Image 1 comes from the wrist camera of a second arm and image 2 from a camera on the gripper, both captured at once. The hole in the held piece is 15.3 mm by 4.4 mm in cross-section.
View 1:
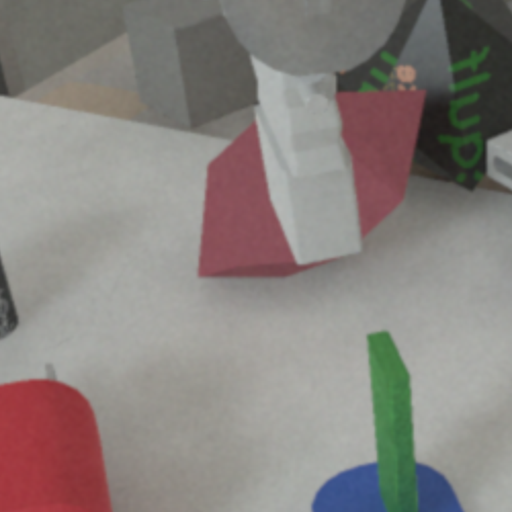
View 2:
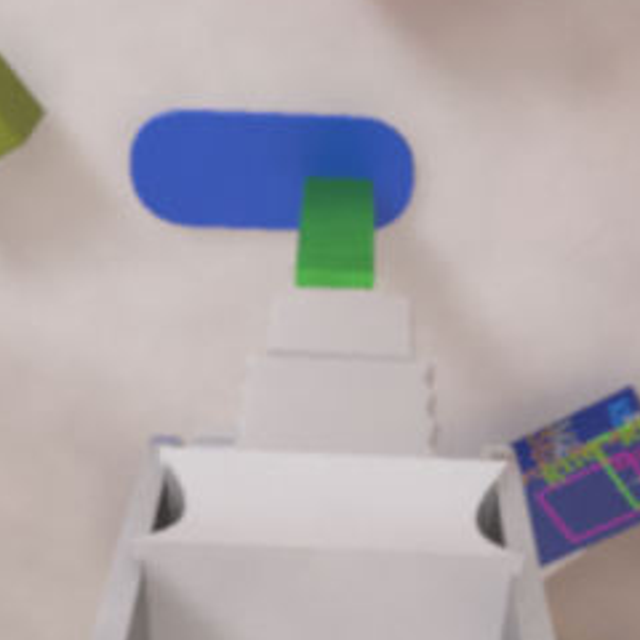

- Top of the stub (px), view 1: [388, 355]
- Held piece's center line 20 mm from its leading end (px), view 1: [297, 109]
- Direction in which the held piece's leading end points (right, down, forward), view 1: [0.02, 0.75, 0.66]
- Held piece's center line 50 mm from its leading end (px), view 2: [329, 555]
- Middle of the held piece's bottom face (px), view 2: [343, 320]
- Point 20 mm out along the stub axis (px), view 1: [380, 257]

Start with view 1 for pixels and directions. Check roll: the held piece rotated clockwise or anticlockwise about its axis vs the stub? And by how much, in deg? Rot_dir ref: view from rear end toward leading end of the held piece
0°

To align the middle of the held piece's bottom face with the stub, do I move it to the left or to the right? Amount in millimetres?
Right, 10 mm
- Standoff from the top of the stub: 27 mm
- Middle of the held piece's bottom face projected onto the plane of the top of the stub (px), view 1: [330, 361]
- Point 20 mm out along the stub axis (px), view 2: [331, 343]

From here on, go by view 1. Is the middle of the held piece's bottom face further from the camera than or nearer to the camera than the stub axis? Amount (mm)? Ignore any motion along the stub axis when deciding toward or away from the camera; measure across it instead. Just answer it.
0 mm
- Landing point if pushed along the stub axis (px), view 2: [345, 234]

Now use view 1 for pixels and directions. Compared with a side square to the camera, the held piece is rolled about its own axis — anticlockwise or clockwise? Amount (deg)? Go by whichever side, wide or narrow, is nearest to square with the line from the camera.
Anticlockwise, 8°
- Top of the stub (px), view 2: [334, 279]
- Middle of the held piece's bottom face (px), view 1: [315, 224]

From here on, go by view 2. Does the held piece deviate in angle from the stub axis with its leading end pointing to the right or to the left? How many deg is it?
Right, 1°

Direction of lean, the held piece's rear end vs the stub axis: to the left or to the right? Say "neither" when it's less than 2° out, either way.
neither
